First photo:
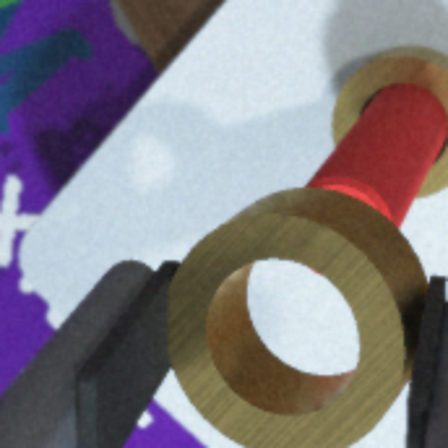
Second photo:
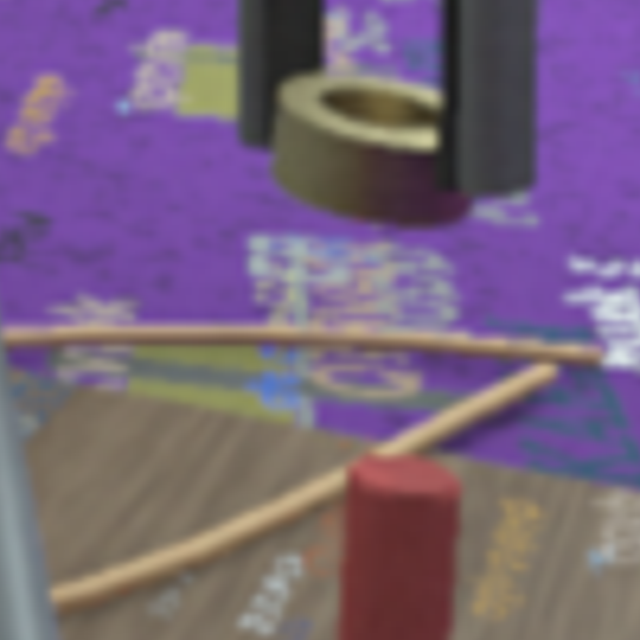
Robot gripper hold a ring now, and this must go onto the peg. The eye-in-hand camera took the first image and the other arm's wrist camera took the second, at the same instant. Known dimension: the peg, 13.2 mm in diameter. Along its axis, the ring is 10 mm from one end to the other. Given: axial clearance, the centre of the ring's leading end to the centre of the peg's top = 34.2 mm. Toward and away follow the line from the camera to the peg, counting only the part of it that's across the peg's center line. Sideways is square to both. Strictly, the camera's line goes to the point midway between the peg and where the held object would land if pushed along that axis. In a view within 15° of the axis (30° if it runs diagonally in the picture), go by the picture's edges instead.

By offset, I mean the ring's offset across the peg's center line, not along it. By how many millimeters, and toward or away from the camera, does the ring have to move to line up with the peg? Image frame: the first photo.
5.4 mm away from the camera.
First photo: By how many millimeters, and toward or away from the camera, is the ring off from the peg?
5.4 mm toward the camera.
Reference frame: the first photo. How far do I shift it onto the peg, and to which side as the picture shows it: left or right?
2.2 mm to the left
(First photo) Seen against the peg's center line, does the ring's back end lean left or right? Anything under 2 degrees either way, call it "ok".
Left
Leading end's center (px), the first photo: (318, 302)
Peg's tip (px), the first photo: (338, 230)
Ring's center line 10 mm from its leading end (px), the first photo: (282, 337)
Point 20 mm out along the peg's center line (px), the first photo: (303, 285)
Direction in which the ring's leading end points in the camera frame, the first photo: [0.27, -0.14, 0.95]
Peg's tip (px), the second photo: (404, 472)
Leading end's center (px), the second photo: (369, 189)
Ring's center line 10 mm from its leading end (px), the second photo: (382, 110)
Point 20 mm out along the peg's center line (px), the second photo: (414, 311)
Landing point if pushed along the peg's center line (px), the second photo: (353, 465)
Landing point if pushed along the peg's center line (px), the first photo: (375, 204)
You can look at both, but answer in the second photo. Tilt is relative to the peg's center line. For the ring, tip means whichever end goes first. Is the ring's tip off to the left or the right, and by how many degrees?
The left, 5°
